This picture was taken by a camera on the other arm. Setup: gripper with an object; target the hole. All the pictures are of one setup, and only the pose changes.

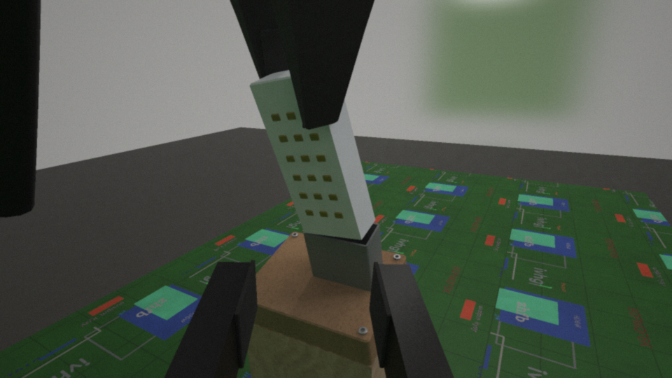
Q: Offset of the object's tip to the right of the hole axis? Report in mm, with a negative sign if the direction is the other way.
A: -1
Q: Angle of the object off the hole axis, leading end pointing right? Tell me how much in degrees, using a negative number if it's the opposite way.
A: 7
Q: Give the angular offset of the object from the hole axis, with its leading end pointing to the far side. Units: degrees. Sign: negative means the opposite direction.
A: -4
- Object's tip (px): (339, 227)
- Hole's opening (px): (341, 228)

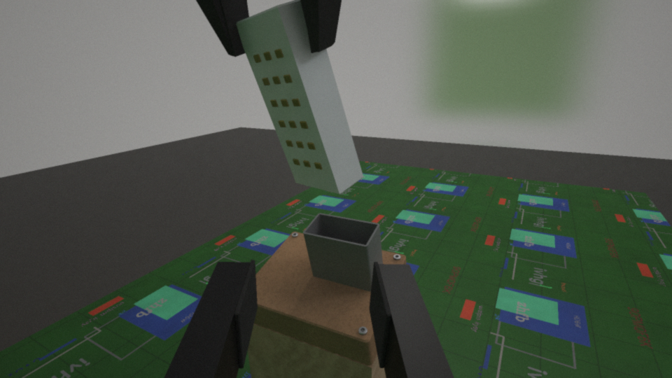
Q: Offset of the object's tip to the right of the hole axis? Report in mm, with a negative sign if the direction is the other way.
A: -3
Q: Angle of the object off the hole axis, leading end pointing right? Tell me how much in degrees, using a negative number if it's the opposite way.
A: 9
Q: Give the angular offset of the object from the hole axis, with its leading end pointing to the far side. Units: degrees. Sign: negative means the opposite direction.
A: -5
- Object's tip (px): (328, 181)
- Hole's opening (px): (341, 228)
